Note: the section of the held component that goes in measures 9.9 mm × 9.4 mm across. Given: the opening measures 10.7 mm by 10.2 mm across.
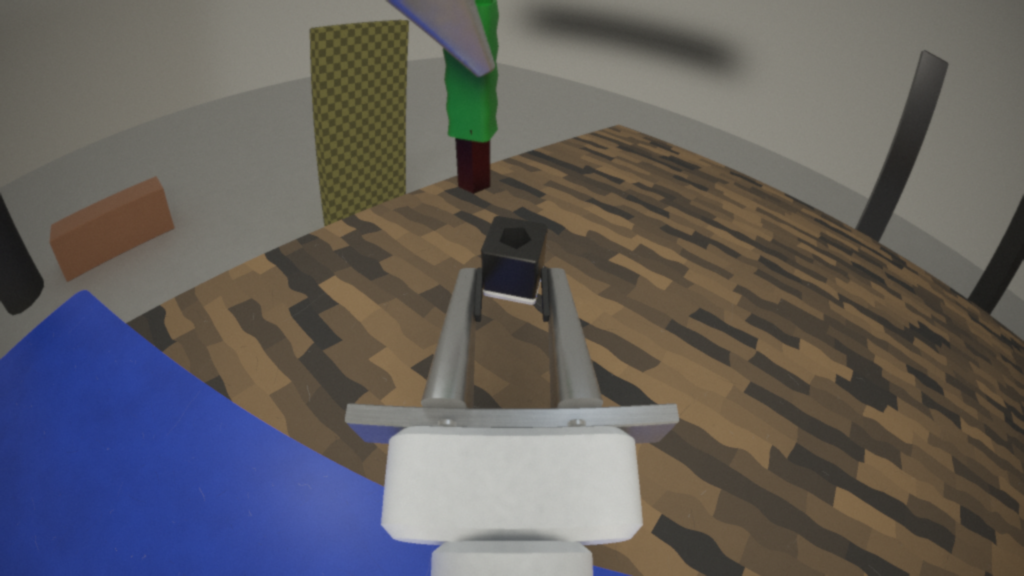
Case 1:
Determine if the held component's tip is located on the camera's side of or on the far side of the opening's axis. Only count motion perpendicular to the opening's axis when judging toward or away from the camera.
far side
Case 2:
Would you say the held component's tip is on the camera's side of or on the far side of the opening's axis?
far side
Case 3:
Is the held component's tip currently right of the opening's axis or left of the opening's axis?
left
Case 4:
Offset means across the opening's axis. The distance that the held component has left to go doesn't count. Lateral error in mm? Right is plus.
-12.5 mm
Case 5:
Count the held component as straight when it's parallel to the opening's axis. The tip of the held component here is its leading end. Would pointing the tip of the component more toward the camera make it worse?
Yes
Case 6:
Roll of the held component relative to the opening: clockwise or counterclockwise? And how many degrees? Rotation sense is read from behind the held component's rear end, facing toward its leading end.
clockwise, 4.1°
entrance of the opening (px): (515, 237)
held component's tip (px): (474, 184)
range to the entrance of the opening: 14.6 cm
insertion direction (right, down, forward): [-0.01, 0.63, 0.78]
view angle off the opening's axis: 45.5°
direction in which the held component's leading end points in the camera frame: [-0.02, 0.66, 0.75]
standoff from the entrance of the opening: 19.6 mm
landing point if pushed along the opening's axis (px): (477, 230)
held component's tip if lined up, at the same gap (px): (516, 191)
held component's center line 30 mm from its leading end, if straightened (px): (469, 96)
